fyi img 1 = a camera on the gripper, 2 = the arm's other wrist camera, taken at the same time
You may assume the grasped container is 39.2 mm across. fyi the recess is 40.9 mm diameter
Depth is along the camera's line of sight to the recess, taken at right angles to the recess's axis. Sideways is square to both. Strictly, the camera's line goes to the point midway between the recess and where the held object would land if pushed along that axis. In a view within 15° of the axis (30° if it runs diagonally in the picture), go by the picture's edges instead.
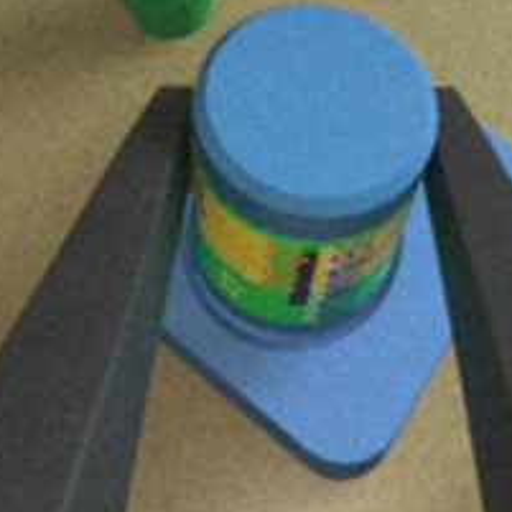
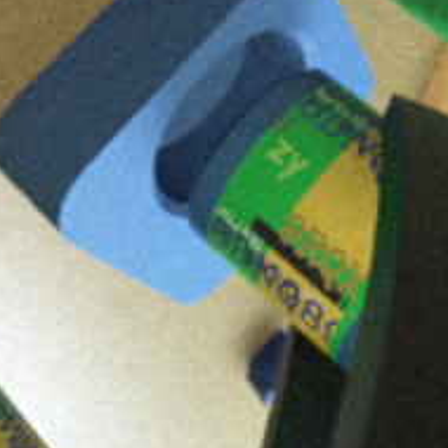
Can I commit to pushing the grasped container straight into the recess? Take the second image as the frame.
No. Tilt the grasped container's rear end 9° to the near side, pivoting on its leading end. Shift the grasped container 2 mm toward the top of the picture and 3 mm to the far side. Then push it straight in.
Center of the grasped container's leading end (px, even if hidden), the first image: (291, 231)
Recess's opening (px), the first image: (291, 228)
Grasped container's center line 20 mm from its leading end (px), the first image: (301, 179)
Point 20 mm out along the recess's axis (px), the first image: (290, 190)
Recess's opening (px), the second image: (242, 123)
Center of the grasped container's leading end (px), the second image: (256, 144)
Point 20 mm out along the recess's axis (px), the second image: (312, 178)
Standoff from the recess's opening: 7 mm
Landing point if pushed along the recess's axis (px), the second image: (231, 125)
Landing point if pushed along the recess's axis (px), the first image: (291, 244)
